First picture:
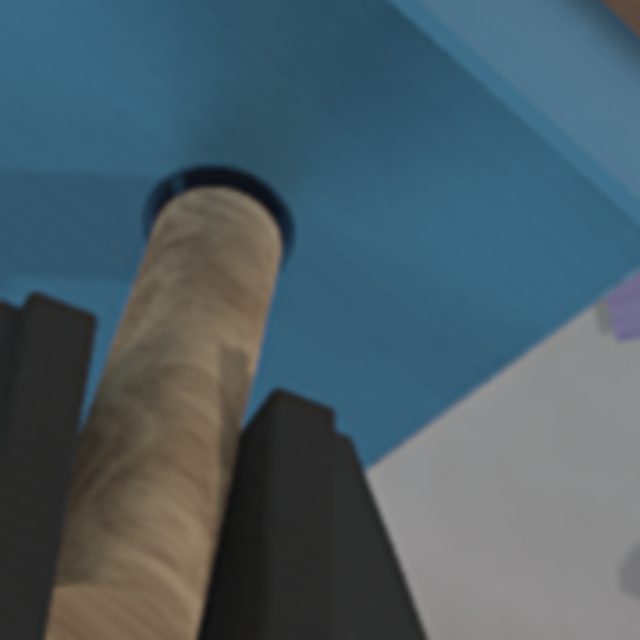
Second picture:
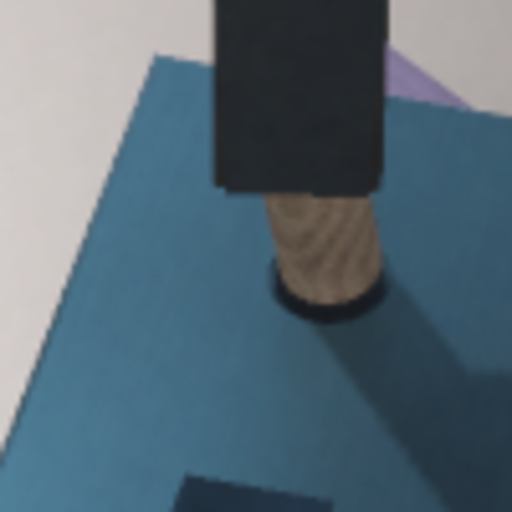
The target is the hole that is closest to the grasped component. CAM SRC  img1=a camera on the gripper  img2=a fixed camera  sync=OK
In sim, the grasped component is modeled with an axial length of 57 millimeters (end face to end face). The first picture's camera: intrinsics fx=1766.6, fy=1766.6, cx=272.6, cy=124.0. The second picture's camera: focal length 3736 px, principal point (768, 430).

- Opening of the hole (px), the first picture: (218, 229)
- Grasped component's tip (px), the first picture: (216, 245)
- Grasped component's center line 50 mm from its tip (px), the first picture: (116, 590)
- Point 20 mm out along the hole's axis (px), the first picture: (182, 356)
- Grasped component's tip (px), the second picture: (331, 262)
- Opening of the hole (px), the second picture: (330, 276)
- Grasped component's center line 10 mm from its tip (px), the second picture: (320, 212)
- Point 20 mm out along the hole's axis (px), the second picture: (323, 169)
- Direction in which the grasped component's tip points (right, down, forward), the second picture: [0.03, 0.57, 0.82]
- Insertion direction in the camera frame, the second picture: [-0.05, 0.59, 0.80]
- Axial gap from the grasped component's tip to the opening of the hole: 2.2 mm
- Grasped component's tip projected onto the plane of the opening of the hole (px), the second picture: (331, 274)
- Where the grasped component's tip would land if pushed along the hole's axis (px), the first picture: (220, 232)

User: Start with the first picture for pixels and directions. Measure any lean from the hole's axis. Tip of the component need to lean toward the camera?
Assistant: Yes

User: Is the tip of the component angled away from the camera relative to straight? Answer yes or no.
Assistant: yes
